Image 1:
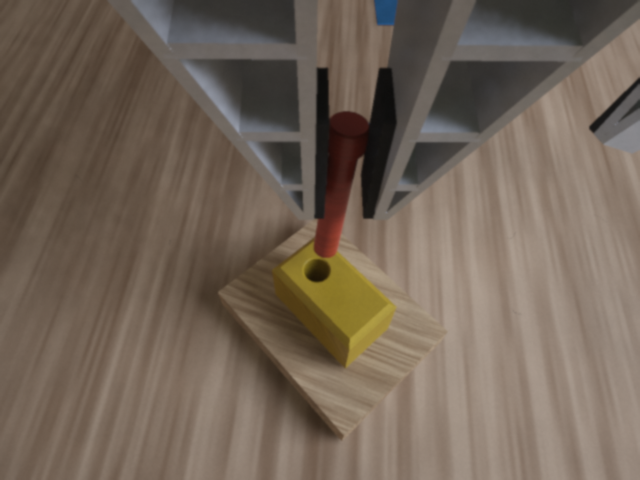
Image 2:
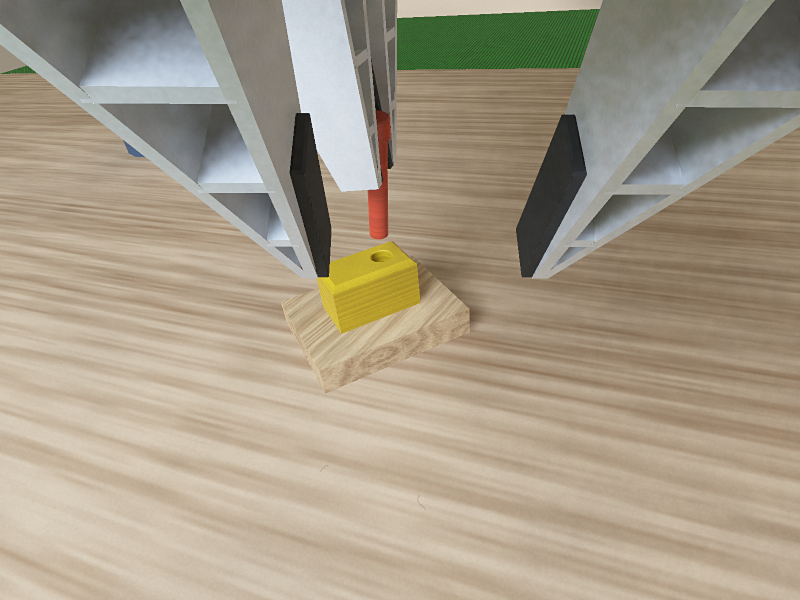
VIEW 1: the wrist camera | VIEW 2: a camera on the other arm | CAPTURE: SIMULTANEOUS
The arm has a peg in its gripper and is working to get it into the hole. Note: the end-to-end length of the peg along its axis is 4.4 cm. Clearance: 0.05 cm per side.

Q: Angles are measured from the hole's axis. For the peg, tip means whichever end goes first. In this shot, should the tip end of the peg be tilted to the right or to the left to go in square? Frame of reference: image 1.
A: It should be tilted to the right.
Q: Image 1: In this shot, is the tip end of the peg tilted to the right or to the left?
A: It's tilted to the left.
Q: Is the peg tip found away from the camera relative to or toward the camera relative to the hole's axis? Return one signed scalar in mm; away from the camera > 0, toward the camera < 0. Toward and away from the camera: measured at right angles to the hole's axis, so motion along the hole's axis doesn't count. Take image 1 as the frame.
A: 1.3
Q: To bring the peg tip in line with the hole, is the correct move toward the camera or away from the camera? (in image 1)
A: Toward
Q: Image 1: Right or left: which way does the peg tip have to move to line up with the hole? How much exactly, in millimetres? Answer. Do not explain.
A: Left, 2.3 mm
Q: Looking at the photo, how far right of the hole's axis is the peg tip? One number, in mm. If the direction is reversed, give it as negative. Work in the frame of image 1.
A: 2.3
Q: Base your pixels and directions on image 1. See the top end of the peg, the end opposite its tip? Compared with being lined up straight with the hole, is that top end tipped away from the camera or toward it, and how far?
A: Away from the camera, 8 degrees.
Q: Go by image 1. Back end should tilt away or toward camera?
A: toward
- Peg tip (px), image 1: [325, 248]
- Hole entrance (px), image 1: [316, 269]
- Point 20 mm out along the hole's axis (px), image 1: [317, 235]
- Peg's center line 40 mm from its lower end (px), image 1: [346, 138]
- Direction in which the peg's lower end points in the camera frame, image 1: [-0.11, 0.61, 0.79]
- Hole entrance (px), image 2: [381, 255]
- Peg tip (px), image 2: [378, 233]
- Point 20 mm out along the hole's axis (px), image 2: [374, 208]
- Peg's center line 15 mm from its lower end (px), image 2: [377, 198]
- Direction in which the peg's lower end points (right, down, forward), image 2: [-0.01, 0.72, 0.70]
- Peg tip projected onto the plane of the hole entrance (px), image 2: [382, 259]
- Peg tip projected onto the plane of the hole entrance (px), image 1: [324, 266]
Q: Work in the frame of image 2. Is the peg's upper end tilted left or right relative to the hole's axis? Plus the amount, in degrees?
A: Right, 5°
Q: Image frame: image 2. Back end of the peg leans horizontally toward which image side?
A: Right
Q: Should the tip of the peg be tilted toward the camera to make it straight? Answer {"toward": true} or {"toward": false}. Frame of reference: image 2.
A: {"toward": true}
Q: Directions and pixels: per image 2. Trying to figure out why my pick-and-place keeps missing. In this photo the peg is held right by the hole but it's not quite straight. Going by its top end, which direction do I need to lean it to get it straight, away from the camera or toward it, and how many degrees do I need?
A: Away from the camera, 8°
